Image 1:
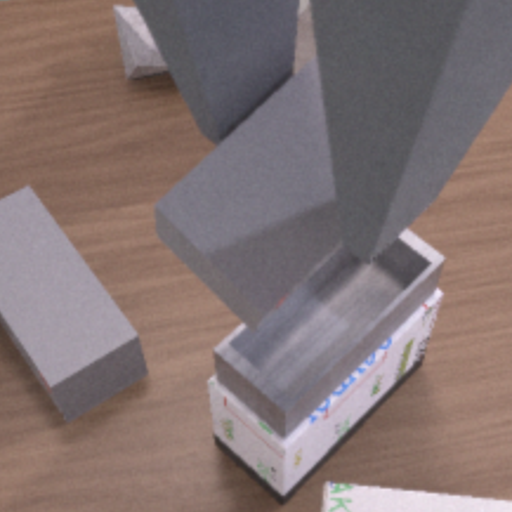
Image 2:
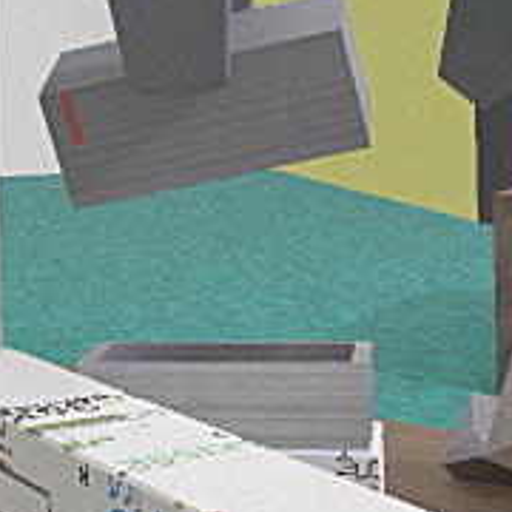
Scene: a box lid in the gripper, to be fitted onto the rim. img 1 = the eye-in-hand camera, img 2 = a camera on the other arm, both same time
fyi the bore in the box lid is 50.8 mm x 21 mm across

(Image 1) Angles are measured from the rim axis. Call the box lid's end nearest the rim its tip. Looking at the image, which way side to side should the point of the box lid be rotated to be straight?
Right
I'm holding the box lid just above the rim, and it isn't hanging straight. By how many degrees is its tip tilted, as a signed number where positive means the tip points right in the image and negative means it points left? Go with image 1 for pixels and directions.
-7°
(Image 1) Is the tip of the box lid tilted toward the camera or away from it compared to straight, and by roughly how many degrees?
Away from the camera, 20°
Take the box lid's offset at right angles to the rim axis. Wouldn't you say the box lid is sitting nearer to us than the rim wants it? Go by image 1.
No
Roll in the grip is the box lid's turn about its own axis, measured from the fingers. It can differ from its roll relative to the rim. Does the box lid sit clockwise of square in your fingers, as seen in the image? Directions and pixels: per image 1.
Yes
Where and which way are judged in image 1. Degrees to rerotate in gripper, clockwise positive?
-2°
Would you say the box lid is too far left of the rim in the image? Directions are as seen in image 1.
Yes
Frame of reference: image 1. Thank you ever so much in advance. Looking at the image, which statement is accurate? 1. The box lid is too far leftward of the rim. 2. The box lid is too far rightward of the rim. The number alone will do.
1
